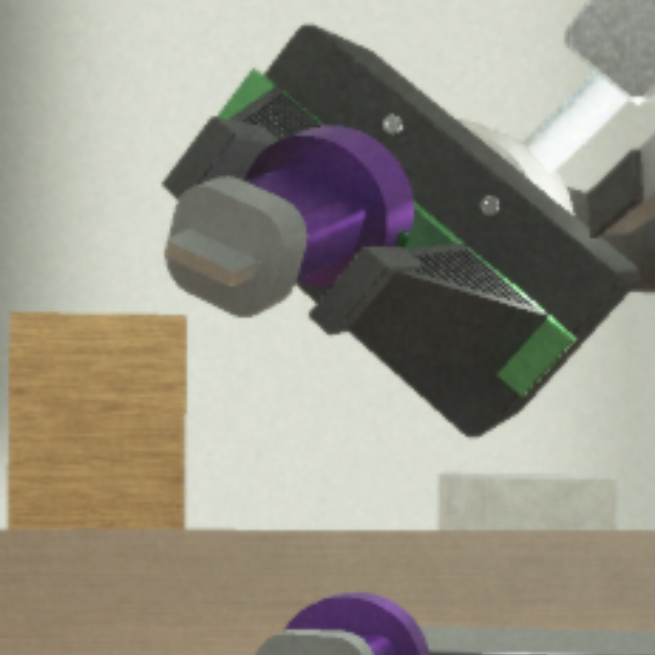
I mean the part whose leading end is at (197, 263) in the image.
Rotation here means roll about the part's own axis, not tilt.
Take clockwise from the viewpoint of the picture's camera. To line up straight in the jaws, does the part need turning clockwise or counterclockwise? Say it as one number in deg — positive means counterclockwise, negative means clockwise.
-17.9

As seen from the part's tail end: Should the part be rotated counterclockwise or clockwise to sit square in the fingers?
Counterclockwise
